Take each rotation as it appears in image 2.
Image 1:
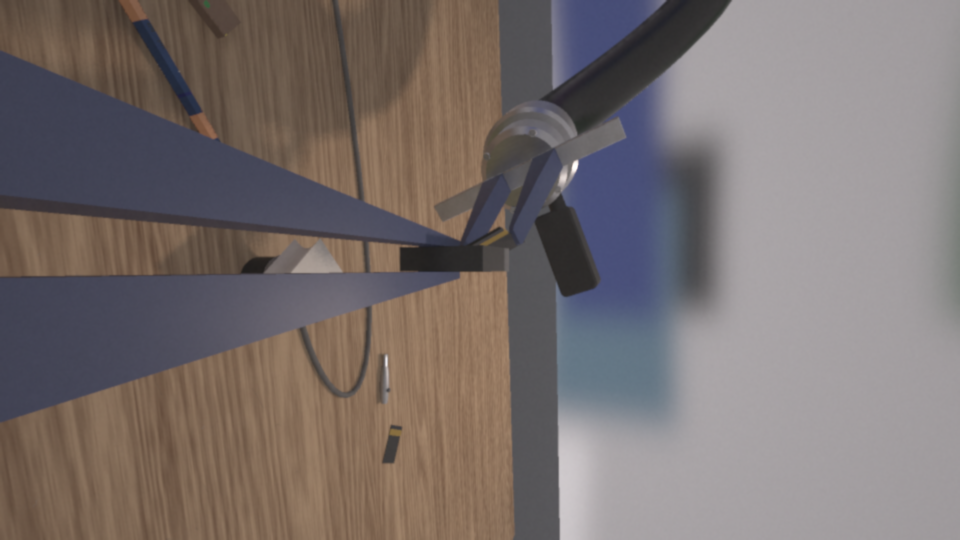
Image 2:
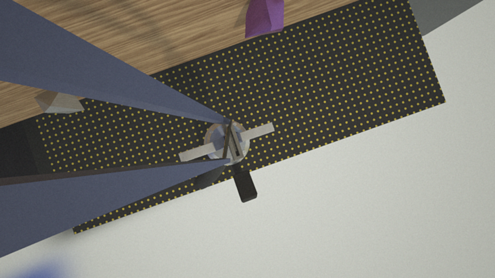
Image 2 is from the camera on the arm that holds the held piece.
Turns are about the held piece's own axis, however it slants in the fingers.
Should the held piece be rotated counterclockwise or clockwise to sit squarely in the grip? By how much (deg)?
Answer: 8° counterclockwise
